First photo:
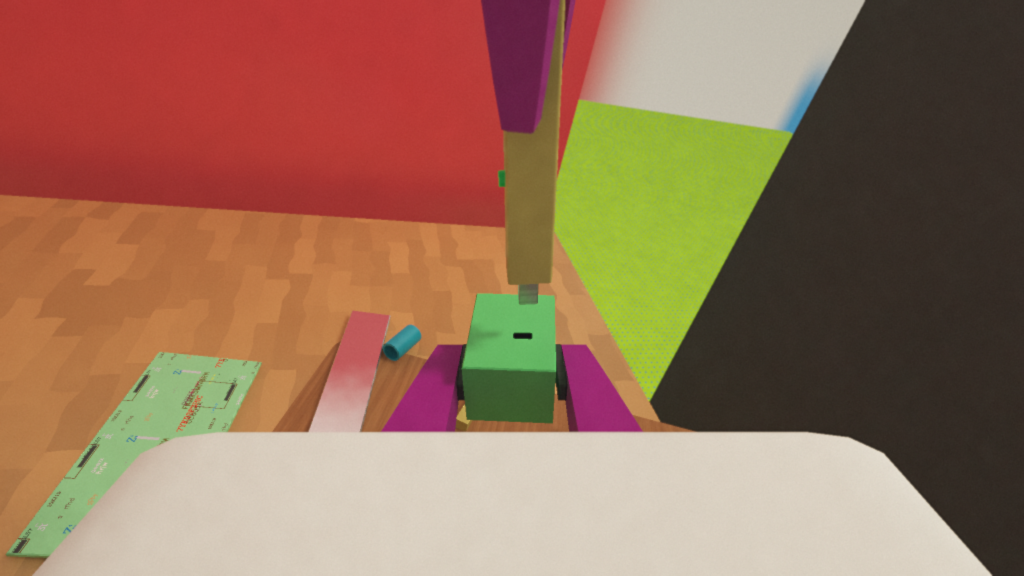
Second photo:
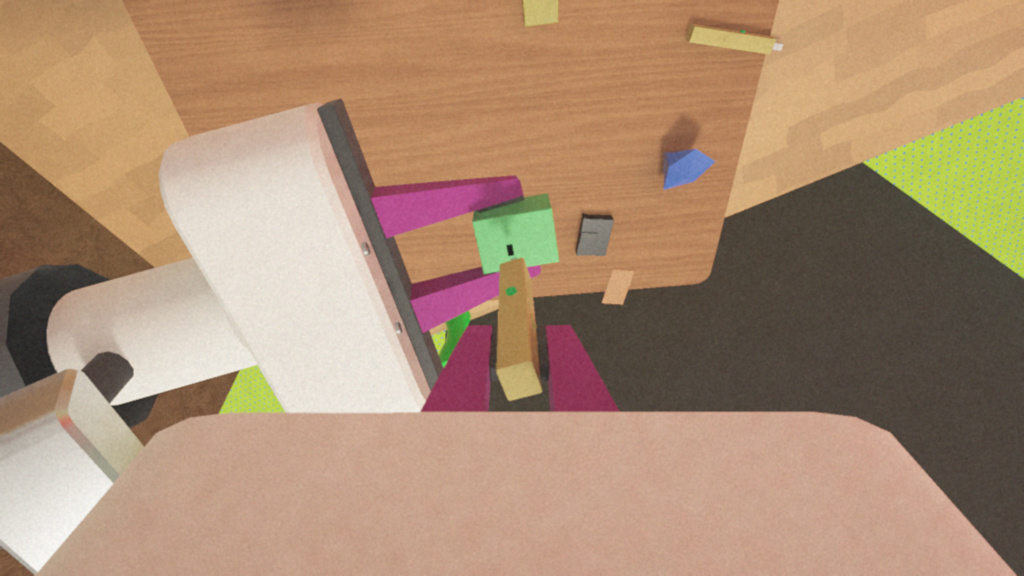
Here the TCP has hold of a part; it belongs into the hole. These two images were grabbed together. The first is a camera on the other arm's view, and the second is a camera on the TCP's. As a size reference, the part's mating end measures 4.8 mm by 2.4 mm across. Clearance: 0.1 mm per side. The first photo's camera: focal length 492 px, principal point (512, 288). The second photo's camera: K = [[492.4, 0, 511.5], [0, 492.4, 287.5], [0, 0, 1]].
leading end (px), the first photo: (528, 301)
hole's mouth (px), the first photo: (522, 335)
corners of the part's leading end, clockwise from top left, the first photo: (518, 299), (537, 298), (538, 304), (518, 305)
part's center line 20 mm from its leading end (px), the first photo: (528, 231)
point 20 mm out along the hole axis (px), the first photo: (523, 271)
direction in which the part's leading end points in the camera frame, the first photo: [0.01, 0.81, 0.58]
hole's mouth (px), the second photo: (510, 250)
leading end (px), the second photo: (515, 262)
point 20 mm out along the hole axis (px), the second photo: (510, 272)
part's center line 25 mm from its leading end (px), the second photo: (516, 294)
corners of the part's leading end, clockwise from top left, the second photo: (510, 258), (516, 256), (520, 267), (514, 269)
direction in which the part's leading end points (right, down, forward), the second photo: [-0.01, -0.47, 0.88]
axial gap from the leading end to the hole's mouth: 9.8 mm
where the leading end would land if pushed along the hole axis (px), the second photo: (514, 252)
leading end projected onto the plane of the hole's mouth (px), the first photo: (527, 331)

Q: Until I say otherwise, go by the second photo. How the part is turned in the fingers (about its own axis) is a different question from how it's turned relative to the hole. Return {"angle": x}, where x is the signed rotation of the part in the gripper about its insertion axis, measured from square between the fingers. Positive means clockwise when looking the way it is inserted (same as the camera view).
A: {"angle": -17}

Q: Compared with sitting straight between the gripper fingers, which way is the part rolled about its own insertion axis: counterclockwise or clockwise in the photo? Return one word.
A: counterclockwise

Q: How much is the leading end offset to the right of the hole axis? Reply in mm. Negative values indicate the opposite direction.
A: 1.8

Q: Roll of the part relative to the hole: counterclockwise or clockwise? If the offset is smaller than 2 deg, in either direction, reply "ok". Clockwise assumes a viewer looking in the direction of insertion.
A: counterclockwise

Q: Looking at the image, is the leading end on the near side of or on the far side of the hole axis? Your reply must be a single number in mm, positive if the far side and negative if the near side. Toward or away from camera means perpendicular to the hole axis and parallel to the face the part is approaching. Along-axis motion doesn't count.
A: 0.9
